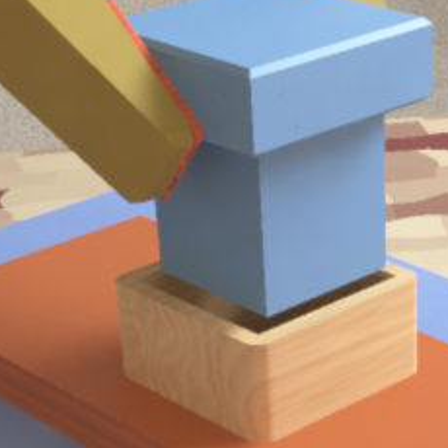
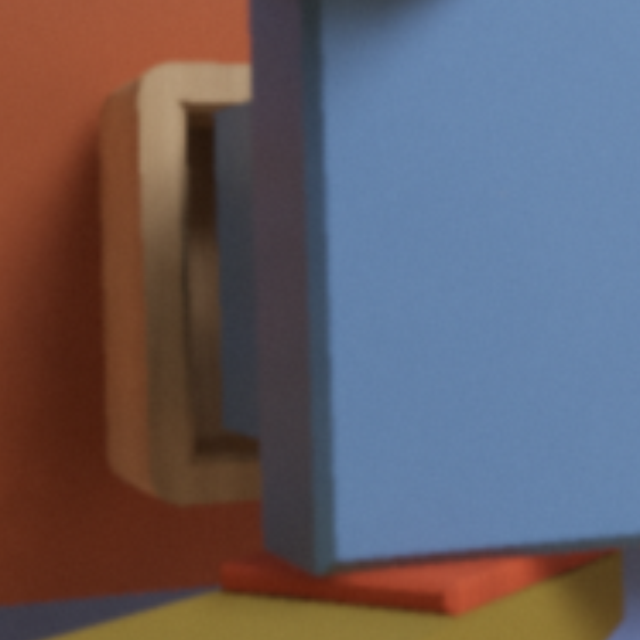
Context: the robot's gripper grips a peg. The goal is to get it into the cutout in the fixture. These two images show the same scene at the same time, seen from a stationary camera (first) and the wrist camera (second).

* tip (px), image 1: (273, 268)
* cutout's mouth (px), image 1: (266, 277)
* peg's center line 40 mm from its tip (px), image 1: (261, 31)
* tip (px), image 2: (367, 265)
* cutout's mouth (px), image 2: (354, 278)
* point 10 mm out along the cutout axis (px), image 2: (395, 277)
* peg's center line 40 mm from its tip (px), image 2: (580, 257)
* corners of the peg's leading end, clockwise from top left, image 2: (214, 112), (502, 114), (511, 410), (223, 427)
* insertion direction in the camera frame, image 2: [-0.34, 0.03, 0.94]
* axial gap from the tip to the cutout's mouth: 1.5 mm
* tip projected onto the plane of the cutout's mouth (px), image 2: (361, 266)
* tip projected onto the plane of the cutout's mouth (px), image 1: (273, 276)
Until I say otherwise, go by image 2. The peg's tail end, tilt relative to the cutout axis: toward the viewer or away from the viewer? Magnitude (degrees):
0°
